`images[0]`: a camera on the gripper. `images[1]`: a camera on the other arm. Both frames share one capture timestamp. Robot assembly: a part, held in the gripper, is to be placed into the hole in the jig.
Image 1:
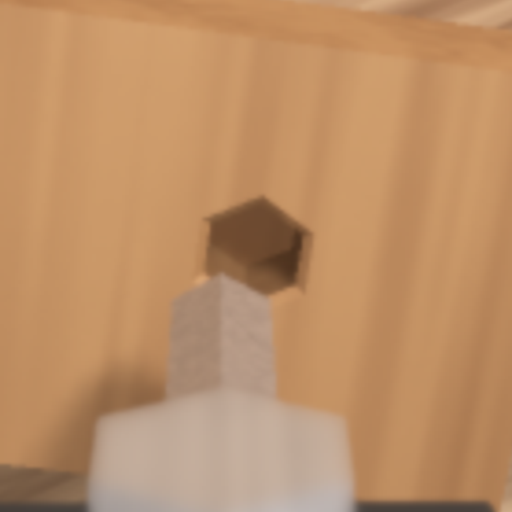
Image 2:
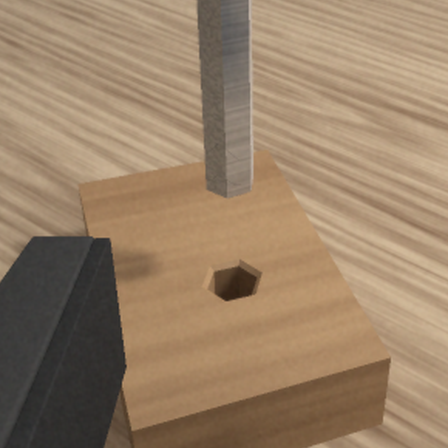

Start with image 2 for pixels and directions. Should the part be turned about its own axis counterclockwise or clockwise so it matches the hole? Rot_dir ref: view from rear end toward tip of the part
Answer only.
clockwise

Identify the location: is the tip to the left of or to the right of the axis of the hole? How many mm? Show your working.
Tip at (230, 185), hole at (232, 279)
Gap along the axis ≈ 17.3 mm
Pushed straight in, it lands at (232, 268)
Its miss has a component of 0.8 px right
Scale that way ≈ 6.0 px/mm
Offset = 0.8 / 6.0 = 0.1 mm
So: right, 0.1 mm

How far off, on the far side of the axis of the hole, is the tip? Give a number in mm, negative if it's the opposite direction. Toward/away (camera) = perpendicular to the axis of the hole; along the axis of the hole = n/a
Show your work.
Image 2: tip at (230, 185), hole at (232, 279)
Image 1: tip at (221, 323), hole at (253, 257)
Let g be the gap along the axis, d the offset away from image 2's camera, and s the offset to the right in image 2
s ≈ 0.1 mm
In image 2 it looks 14.6 mm out along the axis: 0.73 g + 0.68 d = 14.6
In image 1 it looks -2.5 mm across the axis (right is positive): -0.9 d + 0.43 s = -2.5
Solving: g = 17.4 mm, d = 2.8 mm
So: 2.8

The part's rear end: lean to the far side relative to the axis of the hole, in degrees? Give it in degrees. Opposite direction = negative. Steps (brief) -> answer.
Tip at (230, 185)
20 mm back along its center line: (226, 72)
If it were straight, that would be at (226, 72)
The difference has a component of 0.0 px to the near side
At about 3.3 px/mm, that's 0.0 / 3.3 = 0.0 mm
Its rear end leans asin(0.0 / 20) = 0° that way
So: 0

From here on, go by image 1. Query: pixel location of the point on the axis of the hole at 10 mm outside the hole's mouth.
(255, 302)

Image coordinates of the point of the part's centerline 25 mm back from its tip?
(221, 479)

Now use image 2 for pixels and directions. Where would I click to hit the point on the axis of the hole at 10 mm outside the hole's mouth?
(230, 233)

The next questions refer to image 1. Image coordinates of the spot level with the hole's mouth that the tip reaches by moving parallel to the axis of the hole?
(221, 243)
